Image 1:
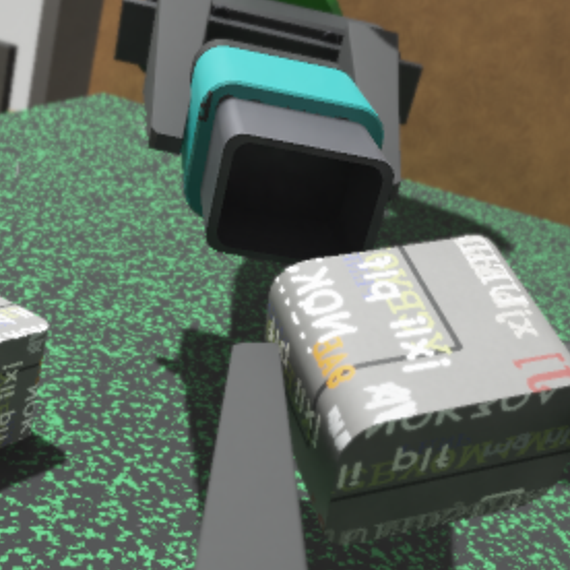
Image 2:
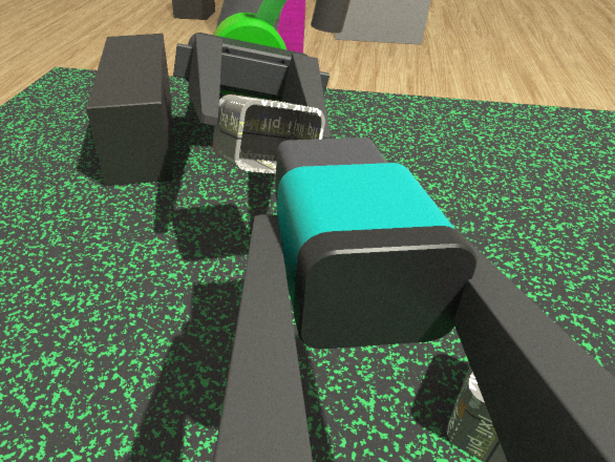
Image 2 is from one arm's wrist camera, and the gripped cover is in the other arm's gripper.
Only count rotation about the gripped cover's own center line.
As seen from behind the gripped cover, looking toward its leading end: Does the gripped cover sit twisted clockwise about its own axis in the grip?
yes

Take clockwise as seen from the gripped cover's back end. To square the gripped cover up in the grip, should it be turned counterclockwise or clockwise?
counterclockwise

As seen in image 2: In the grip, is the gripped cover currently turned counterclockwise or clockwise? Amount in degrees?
2° counterclockwise
